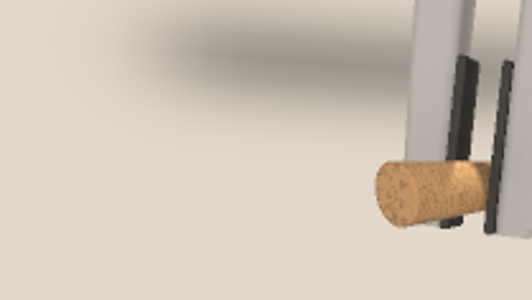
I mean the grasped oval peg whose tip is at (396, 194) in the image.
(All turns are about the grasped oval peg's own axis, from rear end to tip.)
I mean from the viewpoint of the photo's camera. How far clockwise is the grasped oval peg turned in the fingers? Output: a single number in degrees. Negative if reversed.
-20
